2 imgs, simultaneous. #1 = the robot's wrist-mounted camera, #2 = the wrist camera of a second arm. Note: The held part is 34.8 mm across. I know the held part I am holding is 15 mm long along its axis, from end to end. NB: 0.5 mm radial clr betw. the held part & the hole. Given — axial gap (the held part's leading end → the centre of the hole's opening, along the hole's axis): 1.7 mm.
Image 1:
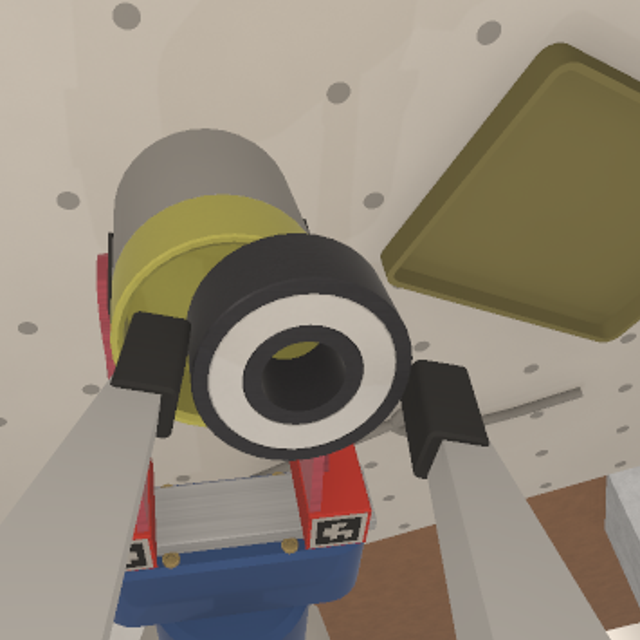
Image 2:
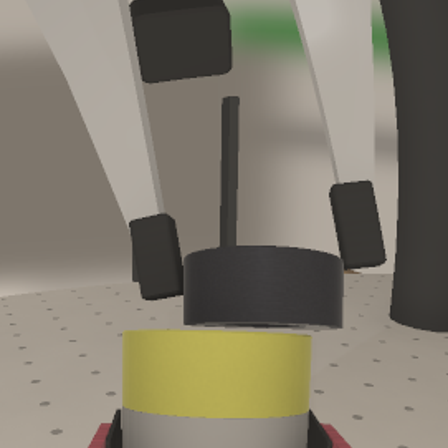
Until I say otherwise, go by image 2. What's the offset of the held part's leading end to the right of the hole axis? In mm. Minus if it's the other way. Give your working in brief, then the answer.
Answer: Leading end at (263, 325), hole at (217, 331)
Gap along the axis ≈ 1.7 mm
Pushed straight in, it lands at (262, 333)
Its miss has a component of 45.5 px right
Scale that way ≈ 4.65 px/mm
Offset = 45.5 / 4.65 = 9.8 mm
Answer: +9.8
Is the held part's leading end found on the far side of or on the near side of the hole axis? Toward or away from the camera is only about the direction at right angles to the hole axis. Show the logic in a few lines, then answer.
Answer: Image 2: leading end at (263, 325), hole at (217, 331)
Image 1: leading end at (288, 327), hole at (228, 340)
Let g be the gap along the axis, d the offset away from image 2's camera, and s the offset to the right in image 2
s ≈ 9.8 mm
In image 2 it looks 1.6 mm out along the axis: 1.0 g - 0.01 d = 1.6
In image 1 it looks -0.3 mm out along the axis: 0.57 g - 0.8 d + 0.18 s = -0.3
Solving: g = 1.6 mm, d = 3.7 mm
Answer: far side
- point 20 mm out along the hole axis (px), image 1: (243, 414)
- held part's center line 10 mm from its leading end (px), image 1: (298, 360)
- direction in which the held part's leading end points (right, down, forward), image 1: [-0.15, -0.57, 0.81]
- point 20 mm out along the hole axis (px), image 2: (219, 238)
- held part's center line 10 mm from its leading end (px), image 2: (263, 280)
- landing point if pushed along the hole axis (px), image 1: (286, 321)
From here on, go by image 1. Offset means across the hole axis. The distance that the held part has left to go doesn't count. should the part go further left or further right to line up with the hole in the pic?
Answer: further left
